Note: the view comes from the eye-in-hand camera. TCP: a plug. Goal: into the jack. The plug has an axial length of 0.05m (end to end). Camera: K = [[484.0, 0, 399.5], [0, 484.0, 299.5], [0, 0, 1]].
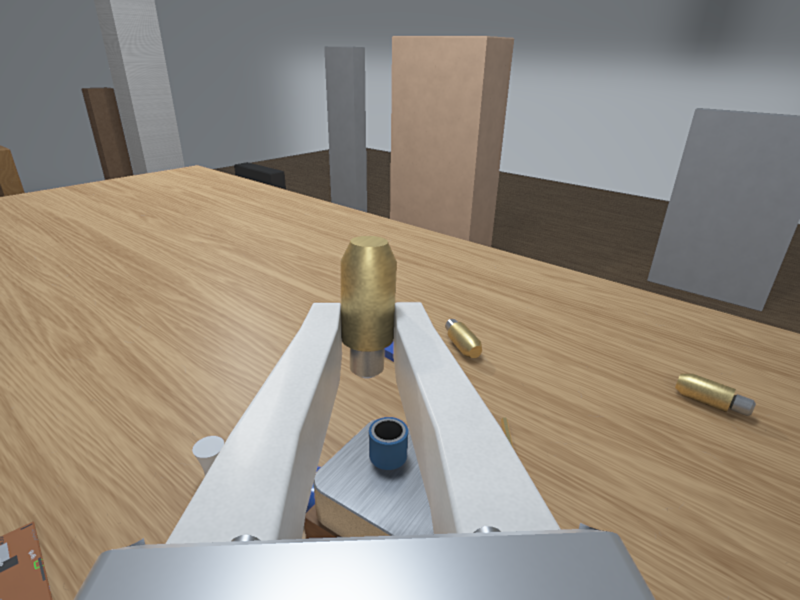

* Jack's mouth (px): [388, 430]
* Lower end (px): [366, 371]
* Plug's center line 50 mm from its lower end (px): [369, 241]
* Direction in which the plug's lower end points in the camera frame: [-0.04, 0.91, 0.41]
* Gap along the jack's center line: 44.8 mm
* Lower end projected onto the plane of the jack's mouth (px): [368, 461]

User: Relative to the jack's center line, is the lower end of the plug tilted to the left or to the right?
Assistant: Left

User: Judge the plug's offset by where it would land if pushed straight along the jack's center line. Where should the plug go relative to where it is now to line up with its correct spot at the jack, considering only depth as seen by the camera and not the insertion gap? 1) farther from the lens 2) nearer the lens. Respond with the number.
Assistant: 1

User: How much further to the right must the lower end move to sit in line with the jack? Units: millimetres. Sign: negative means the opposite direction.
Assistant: 8.7

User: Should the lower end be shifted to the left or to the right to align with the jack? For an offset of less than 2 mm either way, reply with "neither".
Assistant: Right

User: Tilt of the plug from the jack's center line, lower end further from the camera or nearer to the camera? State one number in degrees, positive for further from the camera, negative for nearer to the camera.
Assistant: -3

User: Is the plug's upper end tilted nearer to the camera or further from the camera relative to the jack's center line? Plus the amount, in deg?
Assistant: Further, 3°
